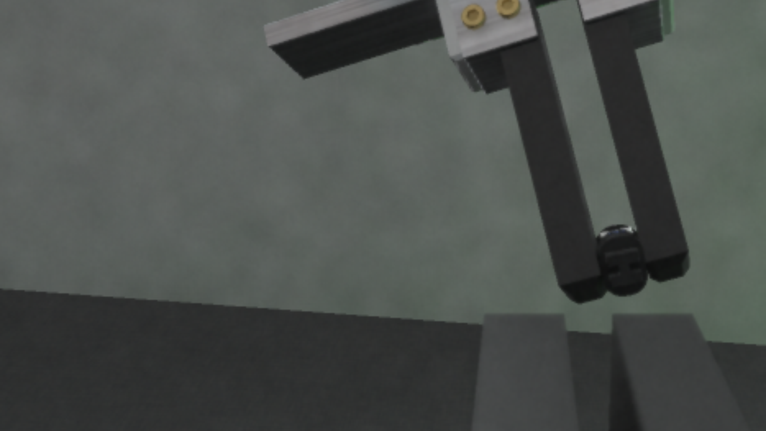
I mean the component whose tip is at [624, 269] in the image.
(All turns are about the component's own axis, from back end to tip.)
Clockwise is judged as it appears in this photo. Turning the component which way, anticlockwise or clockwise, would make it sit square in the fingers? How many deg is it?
5 degrees anticlockwise
